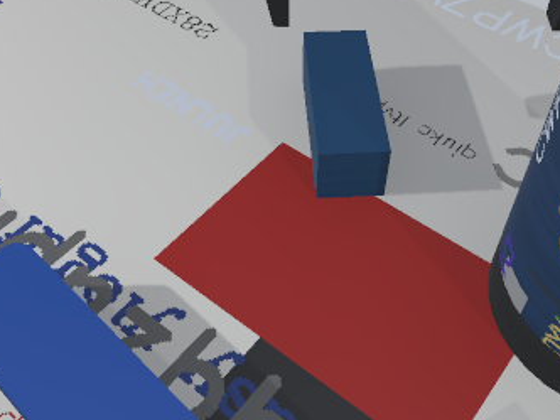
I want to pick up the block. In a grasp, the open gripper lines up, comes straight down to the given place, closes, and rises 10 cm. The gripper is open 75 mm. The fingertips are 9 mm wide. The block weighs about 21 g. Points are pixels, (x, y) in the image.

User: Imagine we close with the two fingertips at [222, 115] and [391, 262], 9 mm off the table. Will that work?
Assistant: No.
